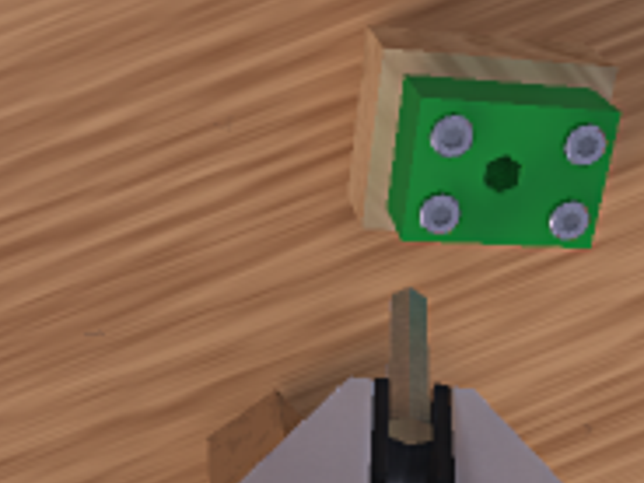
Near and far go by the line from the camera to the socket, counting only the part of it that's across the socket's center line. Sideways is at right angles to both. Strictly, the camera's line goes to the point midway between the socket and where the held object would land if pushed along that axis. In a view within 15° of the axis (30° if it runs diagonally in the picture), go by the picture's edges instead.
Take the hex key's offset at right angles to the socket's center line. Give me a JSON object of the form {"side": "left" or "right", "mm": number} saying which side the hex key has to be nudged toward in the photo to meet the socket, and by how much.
{"side": "right", "mm": 23}

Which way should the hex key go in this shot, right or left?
It should go right.

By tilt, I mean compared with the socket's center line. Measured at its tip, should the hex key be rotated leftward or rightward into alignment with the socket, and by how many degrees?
Leftward, 9°

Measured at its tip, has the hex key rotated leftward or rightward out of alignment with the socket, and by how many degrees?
Rightward, 9°

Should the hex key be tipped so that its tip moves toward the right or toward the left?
Its tip should move toward the left.

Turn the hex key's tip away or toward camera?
toward

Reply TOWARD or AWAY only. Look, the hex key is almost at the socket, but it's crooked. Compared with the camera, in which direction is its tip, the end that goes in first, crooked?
AWAY

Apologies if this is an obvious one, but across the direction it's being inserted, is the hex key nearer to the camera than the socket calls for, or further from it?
further

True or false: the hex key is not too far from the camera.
False
